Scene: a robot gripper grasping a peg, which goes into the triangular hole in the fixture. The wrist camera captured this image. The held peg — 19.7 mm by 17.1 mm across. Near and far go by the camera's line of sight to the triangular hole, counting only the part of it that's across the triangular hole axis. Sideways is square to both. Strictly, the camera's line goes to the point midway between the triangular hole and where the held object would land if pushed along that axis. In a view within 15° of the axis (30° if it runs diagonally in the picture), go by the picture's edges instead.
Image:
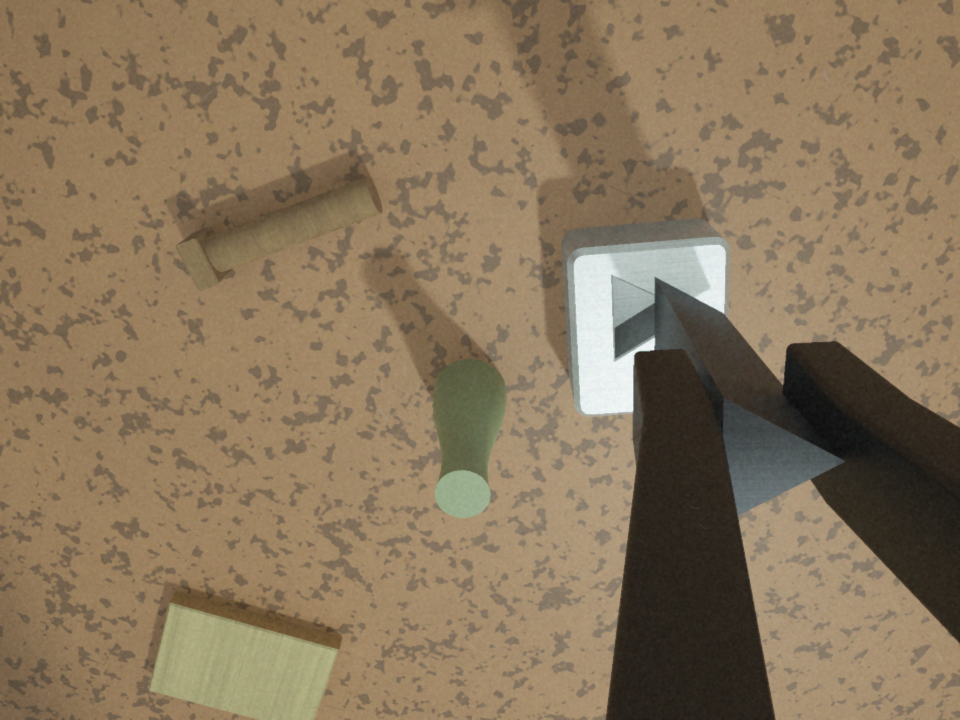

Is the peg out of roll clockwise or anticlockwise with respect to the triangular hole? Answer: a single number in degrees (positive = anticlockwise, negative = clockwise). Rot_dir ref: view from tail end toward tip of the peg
-2

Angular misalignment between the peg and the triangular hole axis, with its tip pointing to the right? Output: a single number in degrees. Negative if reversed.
0

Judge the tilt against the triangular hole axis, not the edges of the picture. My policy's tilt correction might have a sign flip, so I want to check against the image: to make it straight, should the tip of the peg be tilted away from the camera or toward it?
The tip should be tilted toward the camera.

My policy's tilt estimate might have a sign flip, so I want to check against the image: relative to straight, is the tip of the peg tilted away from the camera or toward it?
The tip is tilted away from the camera.
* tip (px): (677, 313)
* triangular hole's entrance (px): (639, 317)
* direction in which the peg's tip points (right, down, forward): [0.10, -0.28, 0.96]
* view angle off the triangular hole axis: 22°
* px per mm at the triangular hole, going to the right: 3.9
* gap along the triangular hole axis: 6 mm
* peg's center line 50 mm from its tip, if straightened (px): (727, 400)
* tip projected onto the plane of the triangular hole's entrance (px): (672, 306)
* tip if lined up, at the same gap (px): (643, 324)
